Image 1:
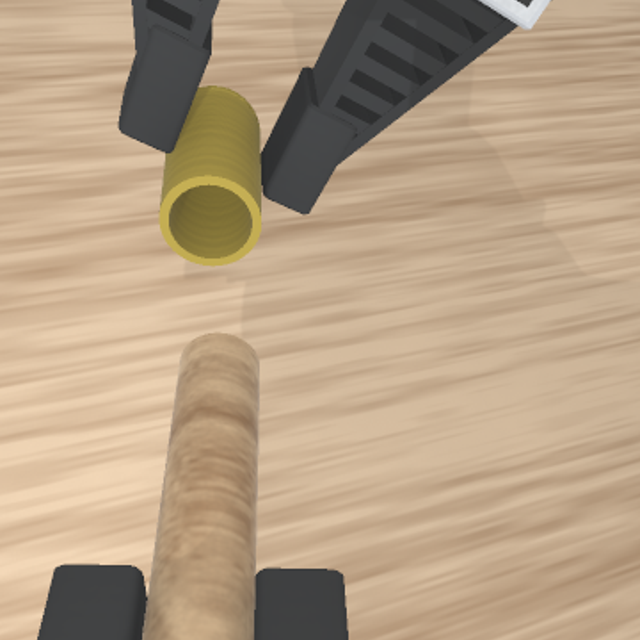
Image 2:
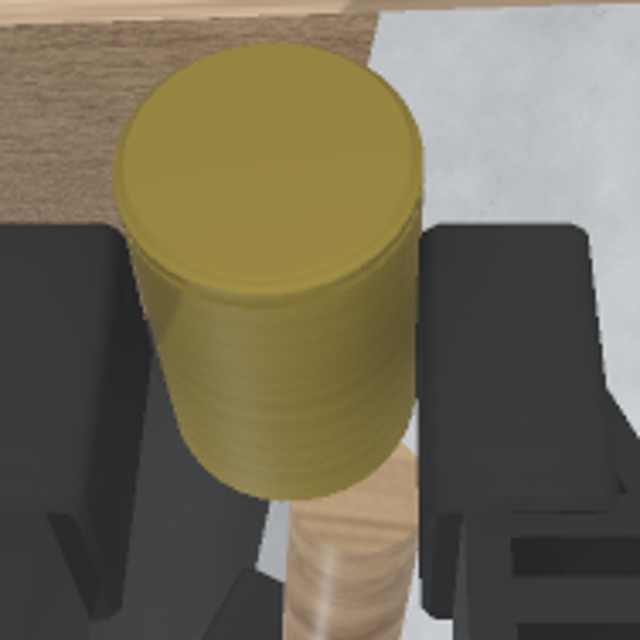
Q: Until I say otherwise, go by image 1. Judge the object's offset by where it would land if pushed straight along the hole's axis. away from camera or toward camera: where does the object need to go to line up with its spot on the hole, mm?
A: toward camera, 5.2 mm

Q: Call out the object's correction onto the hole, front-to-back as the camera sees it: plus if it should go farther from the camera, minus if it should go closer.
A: -5.2 mm

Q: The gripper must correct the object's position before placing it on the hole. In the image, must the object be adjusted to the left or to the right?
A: To the left

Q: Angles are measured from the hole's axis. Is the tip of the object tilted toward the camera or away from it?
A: away

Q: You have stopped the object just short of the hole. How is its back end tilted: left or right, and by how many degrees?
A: Left, 2°
